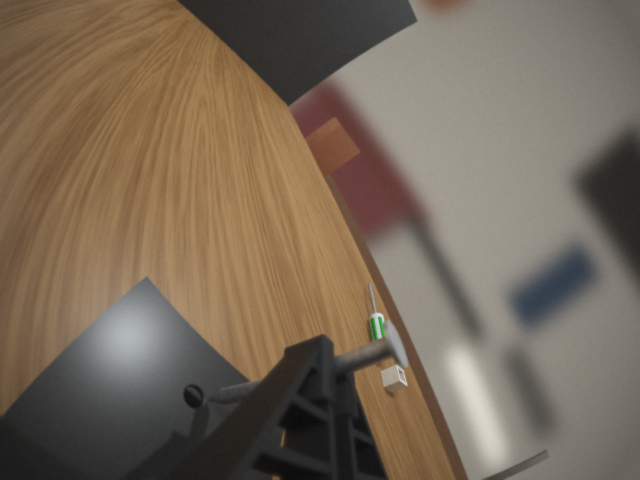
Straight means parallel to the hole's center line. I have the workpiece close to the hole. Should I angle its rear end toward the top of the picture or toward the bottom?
Top
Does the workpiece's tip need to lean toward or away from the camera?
It needs to lean away from the camera.
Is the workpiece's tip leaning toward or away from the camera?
It's leaning toward the camera.
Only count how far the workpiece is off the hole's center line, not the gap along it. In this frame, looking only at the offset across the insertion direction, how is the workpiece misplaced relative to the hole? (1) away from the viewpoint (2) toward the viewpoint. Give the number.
1
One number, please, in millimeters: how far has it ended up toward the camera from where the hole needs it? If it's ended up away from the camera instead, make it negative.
-4.2 mm
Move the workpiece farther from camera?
No
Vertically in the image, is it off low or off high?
Low
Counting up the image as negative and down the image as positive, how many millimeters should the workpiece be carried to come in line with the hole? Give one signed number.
-2.3 mm
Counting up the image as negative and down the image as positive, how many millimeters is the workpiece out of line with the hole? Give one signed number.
+2.3 mm
